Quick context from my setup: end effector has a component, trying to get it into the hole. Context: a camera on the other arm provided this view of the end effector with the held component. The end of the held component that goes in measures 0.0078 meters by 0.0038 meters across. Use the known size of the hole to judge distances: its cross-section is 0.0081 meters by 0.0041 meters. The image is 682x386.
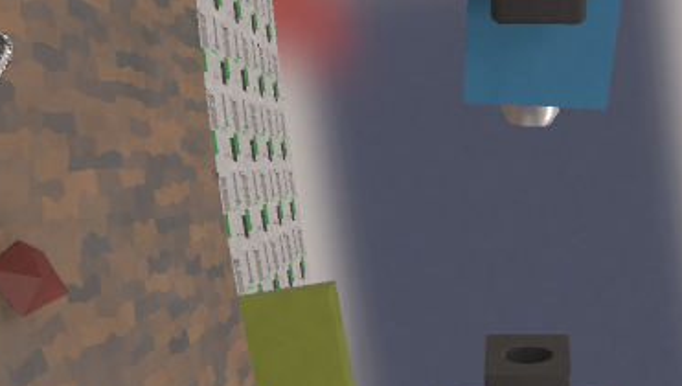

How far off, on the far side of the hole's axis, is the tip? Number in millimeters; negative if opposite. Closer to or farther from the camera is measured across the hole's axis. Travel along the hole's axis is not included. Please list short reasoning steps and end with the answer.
Tip at (529, 121), hole at (527, 354)
Gap along the axis ≈ 39.2 mm
Pushed straight in, it lands at (528, 339)
Its miss has a component of 14.8 px away from the camera
Scale that way ≈ 4.12 px/mm
Offset = 14.8 / 4.12 = 3.6 mm
Final answer: +3.6

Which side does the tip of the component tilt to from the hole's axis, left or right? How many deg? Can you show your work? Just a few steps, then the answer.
Tip at (529, 121)
10 mm back along its center line: (535, 53)
If it were straight, that would be at (529, 52)
The difference has a component of 5.9 px right
At about 7.73 px/mm, that's 5.9 / 7.73 = 0.8 mm
Its tail end leans asin(0.8 / 10) = 5° that way, so its tip points left
Final answer: left, 5°

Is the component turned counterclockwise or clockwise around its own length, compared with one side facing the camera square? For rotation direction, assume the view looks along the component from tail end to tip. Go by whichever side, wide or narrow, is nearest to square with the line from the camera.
counterclockwise

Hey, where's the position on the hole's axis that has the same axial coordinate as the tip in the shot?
(527, 133)
